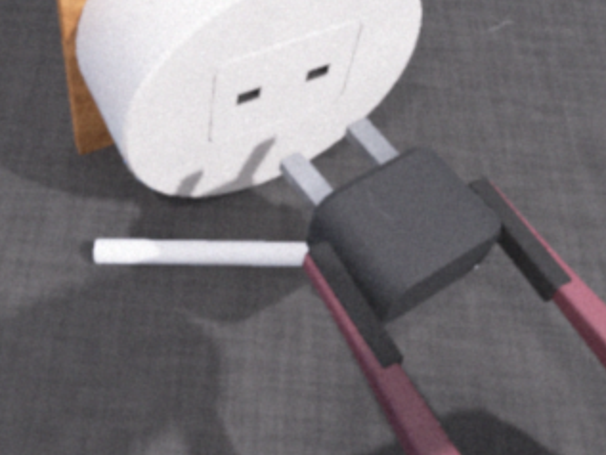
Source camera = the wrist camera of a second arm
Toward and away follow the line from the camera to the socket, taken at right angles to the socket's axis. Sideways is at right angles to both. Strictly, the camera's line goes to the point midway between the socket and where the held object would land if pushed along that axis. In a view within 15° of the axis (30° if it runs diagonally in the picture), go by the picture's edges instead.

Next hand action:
Swing the grasped component's tail end 6° left and 4° towards the camera, pivoting on its tip. Then guide it straight in.
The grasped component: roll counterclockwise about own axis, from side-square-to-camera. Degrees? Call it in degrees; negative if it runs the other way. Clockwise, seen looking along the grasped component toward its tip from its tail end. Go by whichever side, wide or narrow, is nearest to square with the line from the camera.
-30
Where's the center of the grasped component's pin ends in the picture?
(321, 141)
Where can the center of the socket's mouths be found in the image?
(283, 84)
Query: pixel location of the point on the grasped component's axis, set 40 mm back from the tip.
(420, 256)
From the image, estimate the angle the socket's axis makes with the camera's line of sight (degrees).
59°
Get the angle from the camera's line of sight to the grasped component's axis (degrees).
67°
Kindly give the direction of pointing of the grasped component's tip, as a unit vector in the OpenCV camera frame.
[-0.53, -0.70, 0.47]
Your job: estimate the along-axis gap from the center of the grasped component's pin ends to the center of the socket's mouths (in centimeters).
2.13 cm
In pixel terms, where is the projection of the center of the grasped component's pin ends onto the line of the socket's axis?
(321, 141)
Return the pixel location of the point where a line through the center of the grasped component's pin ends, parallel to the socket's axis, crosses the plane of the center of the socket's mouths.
(283, 84)
